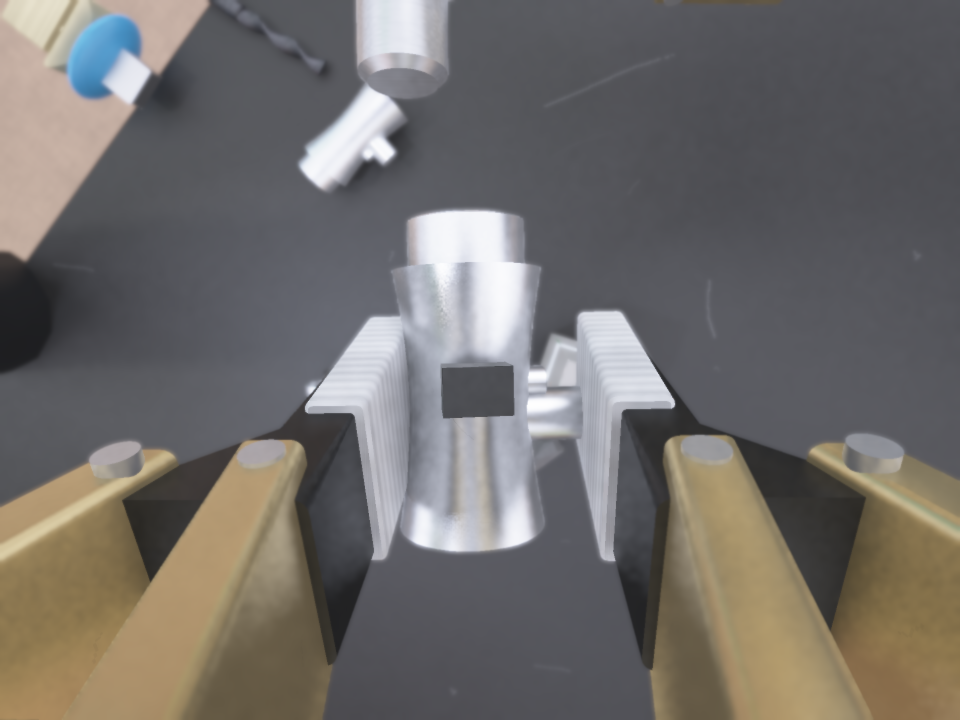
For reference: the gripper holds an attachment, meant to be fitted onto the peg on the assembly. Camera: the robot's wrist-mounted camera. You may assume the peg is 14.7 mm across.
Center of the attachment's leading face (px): (465, 221)
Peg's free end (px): (403, 84)
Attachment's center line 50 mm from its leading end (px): (472, 513)
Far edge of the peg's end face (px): (405, 98)
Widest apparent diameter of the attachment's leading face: 117 px
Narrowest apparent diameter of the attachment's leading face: 21 px
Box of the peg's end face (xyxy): [367, 67, 438, 98]
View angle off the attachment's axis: 80°
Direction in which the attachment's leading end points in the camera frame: [-0.02, -1.00, -0.07]
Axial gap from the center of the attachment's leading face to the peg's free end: 22.0 mm
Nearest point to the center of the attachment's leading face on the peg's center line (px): (404, 220)
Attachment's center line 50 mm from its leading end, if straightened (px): (466, 514)
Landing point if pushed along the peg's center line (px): (464, 87)
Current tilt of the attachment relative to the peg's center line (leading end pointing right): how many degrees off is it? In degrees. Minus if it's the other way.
-1
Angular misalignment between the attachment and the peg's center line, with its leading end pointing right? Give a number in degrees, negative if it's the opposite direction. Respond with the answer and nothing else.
-1
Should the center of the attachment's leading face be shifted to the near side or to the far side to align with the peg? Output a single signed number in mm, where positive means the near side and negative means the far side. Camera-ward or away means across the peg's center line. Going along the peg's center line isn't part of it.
0.5
